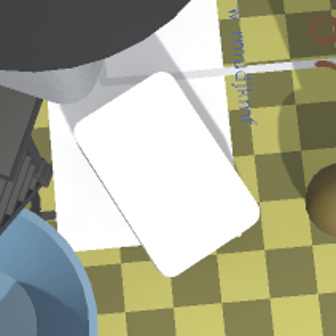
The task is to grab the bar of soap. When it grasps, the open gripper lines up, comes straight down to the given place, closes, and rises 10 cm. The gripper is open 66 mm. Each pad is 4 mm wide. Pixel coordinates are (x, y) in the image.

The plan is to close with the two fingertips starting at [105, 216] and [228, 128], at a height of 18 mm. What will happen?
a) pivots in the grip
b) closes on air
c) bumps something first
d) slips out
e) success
e
